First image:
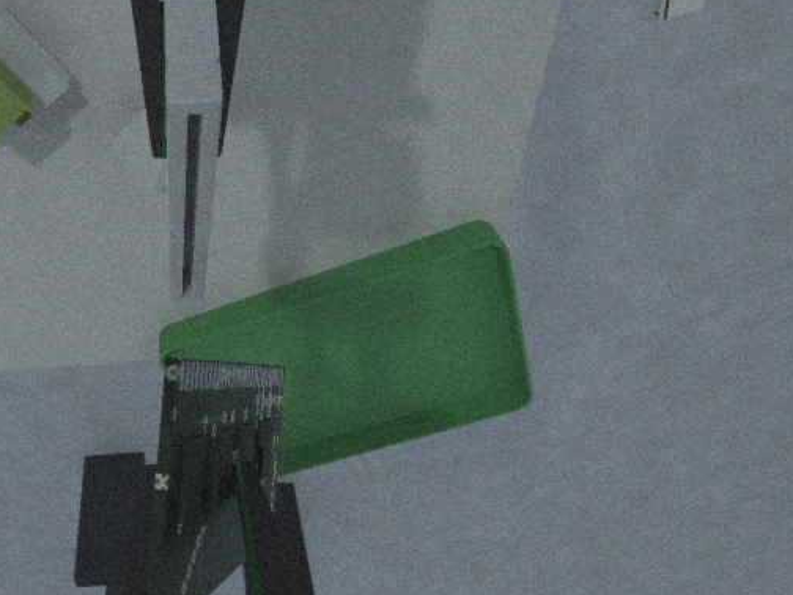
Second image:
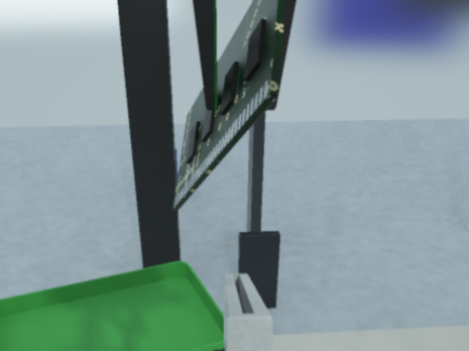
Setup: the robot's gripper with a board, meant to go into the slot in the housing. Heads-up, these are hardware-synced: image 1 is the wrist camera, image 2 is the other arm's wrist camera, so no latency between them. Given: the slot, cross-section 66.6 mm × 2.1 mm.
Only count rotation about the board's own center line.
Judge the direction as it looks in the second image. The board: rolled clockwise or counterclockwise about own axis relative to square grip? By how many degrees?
clockwise, 21 degrees
